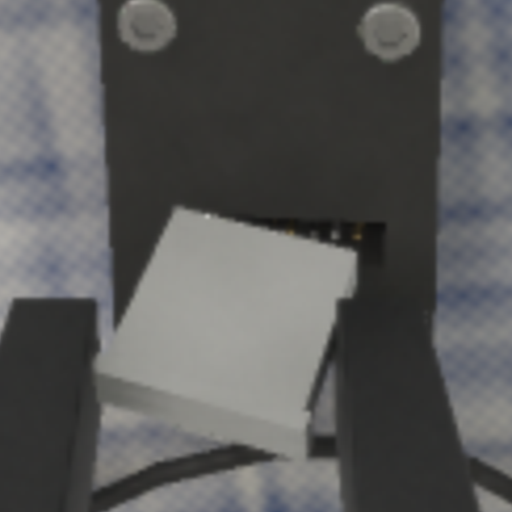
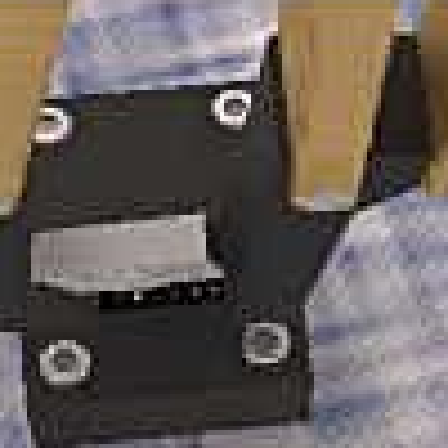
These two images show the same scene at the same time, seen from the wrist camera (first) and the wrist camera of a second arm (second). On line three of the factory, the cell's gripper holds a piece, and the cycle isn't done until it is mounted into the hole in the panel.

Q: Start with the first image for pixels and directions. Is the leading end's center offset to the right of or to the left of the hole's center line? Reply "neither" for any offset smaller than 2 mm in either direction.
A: Left
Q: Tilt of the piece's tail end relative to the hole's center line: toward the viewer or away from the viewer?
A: Away
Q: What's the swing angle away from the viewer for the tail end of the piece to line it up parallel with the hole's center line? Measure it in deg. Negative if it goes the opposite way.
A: -23
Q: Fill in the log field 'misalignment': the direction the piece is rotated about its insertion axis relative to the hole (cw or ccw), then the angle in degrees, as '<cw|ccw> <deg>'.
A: cw 3
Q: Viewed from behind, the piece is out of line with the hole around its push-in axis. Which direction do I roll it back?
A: Counterclockwise
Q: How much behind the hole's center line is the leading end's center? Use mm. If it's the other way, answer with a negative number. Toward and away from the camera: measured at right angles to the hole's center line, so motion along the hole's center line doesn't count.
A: -1.2
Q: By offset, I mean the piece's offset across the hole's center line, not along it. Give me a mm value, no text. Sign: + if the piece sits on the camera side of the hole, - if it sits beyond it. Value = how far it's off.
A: 1.2
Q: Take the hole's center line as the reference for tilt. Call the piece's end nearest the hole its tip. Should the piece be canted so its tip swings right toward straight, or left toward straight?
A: Left
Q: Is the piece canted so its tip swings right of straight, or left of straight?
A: Right
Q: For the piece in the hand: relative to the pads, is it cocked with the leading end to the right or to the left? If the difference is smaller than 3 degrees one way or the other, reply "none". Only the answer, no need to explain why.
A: Right
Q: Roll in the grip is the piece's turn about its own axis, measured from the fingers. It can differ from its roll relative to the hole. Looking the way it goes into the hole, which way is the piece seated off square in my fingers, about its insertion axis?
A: Counterclockwise
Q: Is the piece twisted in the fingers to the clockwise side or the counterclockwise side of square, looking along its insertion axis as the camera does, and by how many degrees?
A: the counterclockwise side, 3 degrees
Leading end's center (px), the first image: (266, 241)
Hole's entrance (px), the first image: (289, 240)
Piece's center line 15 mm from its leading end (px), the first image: (219, 358)
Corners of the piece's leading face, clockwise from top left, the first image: (176, 205), (358, 249), (358, 278), (180, 234)
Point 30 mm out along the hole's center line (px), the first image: (258, 416)
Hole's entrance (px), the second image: (175, 286)
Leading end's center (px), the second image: (156, 265)
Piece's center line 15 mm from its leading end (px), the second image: (127, 253)
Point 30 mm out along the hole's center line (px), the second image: (165, 165)
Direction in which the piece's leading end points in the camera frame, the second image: [0.15, 0.10, 0.98]
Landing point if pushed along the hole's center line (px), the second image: (157, 277)
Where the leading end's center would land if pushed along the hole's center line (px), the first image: (269, 226)
